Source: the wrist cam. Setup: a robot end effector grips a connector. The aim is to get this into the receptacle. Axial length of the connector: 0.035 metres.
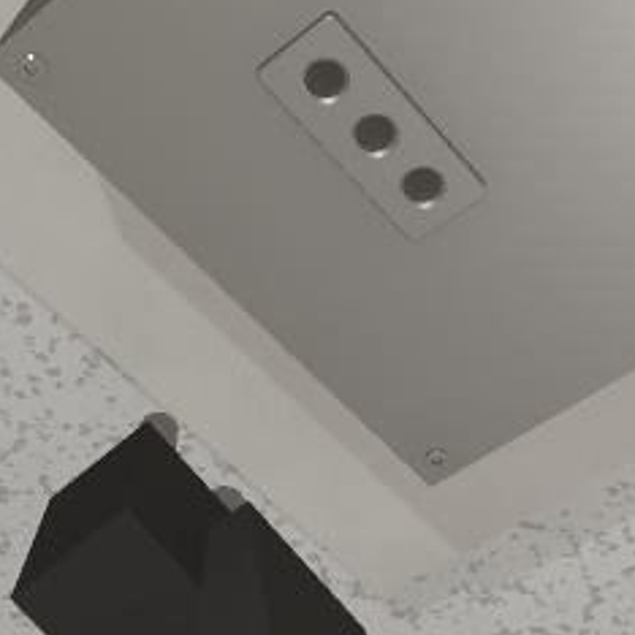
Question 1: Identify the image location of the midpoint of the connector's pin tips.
(225, 504)
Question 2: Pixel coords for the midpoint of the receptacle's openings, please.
(374, 136)
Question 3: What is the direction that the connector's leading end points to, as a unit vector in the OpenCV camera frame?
[0.01, -0.18, 0.98]
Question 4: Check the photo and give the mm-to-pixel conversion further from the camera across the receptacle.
5.8
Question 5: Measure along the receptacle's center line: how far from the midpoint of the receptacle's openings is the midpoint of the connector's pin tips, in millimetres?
56.0 mm
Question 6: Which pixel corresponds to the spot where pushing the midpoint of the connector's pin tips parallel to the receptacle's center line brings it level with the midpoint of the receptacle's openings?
(250, 248)
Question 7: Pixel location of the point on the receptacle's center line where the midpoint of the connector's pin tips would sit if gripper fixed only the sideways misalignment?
(400, 367)
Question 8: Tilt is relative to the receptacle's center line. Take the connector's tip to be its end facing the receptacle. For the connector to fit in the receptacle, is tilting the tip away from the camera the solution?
No
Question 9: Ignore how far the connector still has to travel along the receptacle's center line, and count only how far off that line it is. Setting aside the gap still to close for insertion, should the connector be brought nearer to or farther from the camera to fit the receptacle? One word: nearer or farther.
nearer
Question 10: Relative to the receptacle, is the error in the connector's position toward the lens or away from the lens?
Away from the lens
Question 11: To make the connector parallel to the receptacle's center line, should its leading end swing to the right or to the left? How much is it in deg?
right, 2.6°
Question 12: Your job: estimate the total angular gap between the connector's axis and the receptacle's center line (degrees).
17.6°
